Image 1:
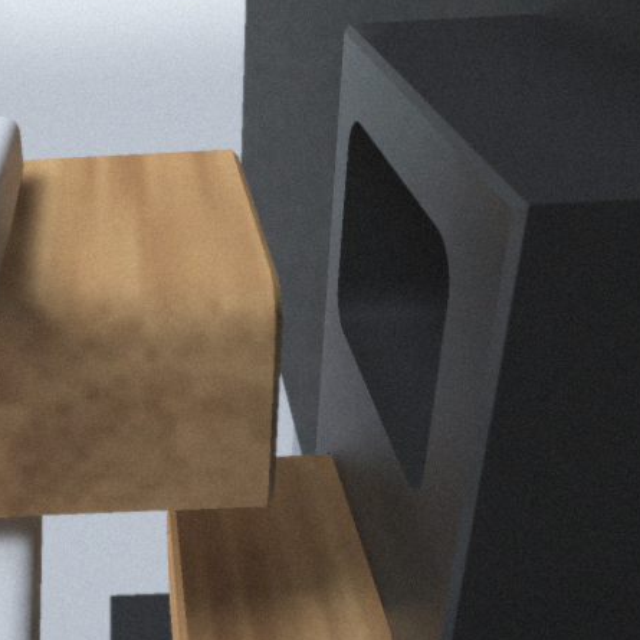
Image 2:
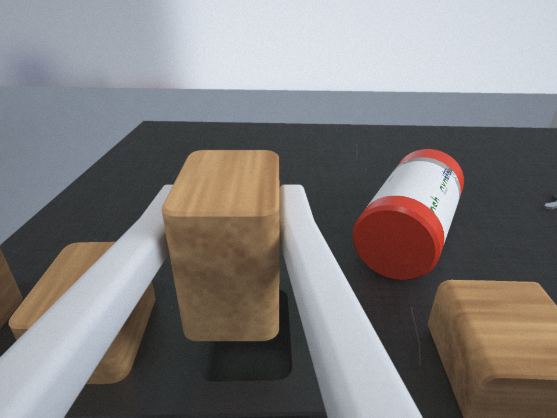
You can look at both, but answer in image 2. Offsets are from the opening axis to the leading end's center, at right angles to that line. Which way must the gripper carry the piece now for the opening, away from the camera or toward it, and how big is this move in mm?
Toward the camera, 2.9 mm.

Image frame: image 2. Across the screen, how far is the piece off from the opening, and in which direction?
3.8 mm to the left

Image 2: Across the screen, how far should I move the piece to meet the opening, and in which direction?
3.8 mm to the right

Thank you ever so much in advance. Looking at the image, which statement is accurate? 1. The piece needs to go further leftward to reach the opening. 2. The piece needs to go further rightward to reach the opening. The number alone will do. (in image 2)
2
